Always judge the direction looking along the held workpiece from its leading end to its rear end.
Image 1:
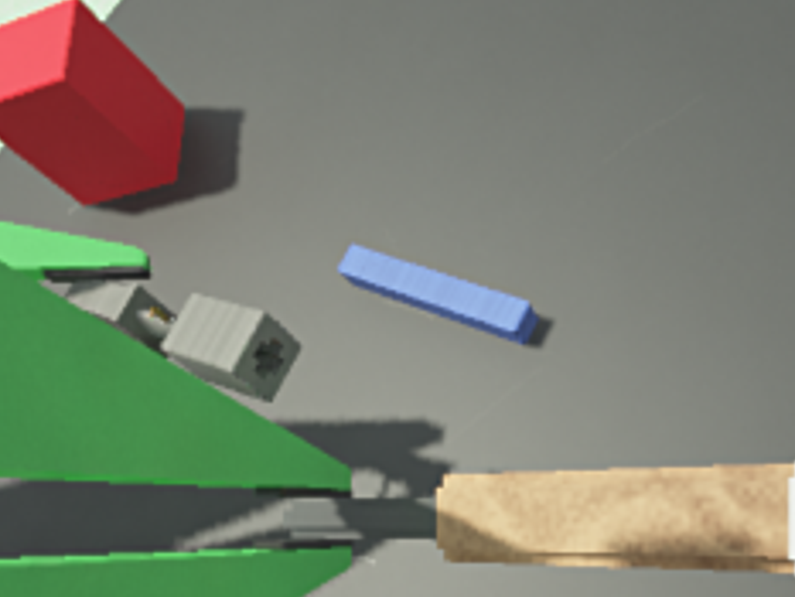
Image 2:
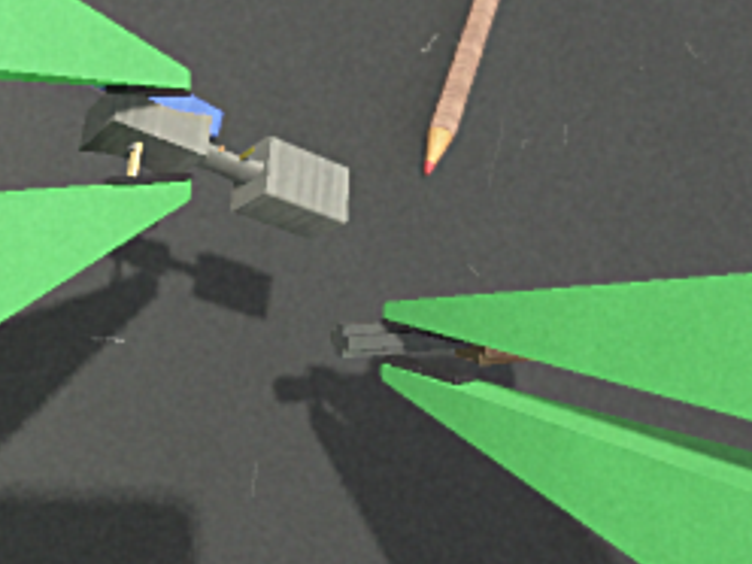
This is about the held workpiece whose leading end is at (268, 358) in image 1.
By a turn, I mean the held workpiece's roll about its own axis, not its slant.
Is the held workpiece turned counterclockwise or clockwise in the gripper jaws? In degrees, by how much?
23 degrees clockwise

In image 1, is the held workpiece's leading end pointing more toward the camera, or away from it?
toward
